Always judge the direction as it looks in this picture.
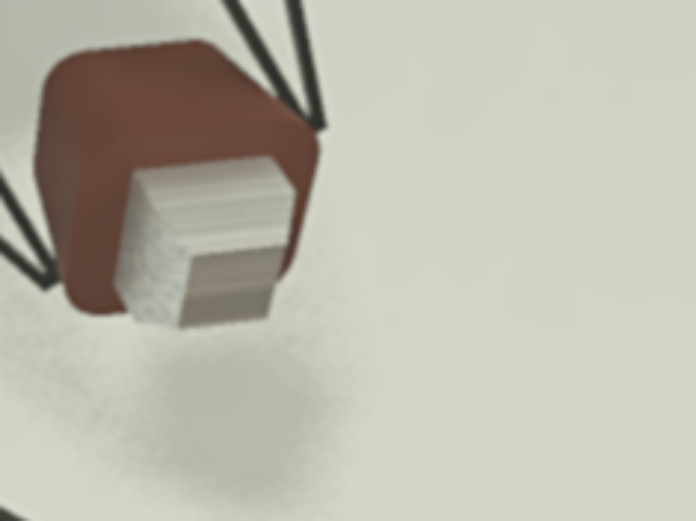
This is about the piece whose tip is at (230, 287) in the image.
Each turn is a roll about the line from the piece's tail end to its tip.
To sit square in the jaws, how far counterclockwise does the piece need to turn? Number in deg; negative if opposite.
31.9
